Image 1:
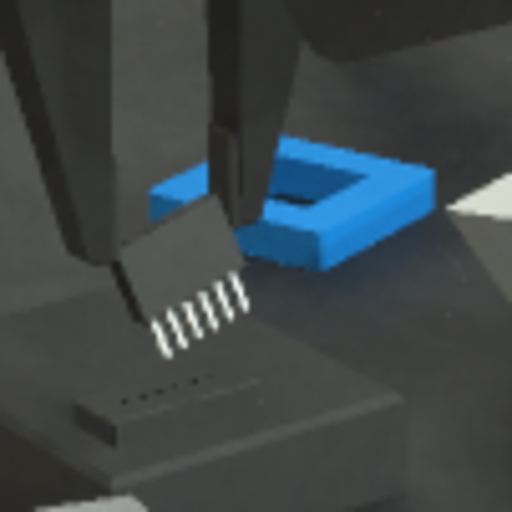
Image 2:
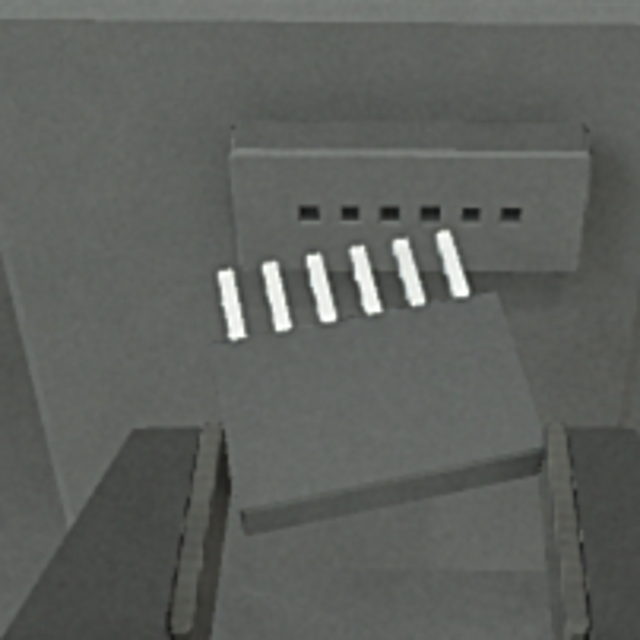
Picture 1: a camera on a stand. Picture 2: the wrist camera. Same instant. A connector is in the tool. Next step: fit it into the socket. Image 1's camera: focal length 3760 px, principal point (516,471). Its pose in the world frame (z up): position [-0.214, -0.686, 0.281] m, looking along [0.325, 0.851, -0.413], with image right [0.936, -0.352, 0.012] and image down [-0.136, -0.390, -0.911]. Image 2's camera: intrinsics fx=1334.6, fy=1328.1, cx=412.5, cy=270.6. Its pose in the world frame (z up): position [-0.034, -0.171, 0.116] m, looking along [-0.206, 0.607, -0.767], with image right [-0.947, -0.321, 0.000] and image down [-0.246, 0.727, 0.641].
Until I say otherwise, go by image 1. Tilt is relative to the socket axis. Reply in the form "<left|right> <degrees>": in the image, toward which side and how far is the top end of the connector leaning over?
left 21
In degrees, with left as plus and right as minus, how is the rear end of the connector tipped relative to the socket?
+21°
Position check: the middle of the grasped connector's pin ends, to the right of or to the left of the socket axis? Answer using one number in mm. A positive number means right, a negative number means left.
+7.1
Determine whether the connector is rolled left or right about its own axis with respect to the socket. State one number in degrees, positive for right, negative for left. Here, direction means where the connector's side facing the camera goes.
+1
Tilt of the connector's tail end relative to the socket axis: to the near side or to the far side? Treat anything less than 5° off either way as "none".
Far side
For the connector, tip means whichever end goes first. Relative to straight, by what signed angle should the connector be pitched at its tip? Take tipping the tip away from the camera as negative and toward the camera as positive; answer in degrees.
-6°
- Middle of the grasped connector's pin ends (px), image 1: (206,332)
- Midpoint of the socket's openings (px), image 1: (166,388)
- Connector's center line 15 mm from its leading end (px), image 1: (173,253)
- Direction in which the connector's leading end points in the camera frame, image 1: [0.35, 0.88, 0.32]
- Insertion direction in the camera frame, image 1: [-0.01, 0.91, 0.41]
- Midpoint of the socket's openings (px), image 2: (410,215)
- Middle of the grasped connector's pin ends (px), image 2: (335,255)
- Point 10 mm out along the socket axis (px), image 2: (410,290)
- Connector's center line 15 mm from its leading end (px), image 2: (377,419)
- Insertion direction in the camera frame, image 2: [0.00, -0.64, 0.77]
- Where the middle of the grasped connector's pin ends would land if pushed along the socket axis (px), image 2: (340,179)
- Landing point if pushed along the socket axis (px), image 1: (207,387)
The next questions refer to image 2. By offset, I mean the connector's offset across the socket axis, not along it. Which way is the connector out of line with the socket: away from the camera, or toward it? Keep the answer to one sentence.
It is out of line toward the camera.
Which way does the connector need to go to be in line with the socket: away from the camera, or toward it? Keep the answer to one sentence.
It needs to go away from the camera.
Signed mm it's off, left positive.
6.1 mm
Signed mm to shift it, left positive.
-6.1 mm
